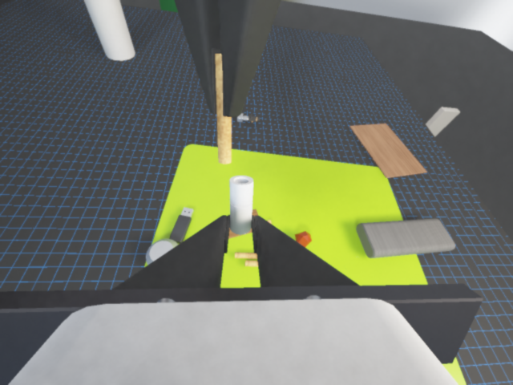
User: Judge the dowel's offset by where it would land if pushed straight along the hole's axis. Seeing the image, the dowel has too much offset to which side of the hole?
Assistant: The left

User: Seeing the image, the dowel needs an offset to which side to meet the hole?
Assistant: The right

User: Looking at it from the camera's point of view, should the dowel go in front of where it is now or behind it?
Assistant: front

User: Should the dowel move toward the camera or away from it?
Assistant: toward
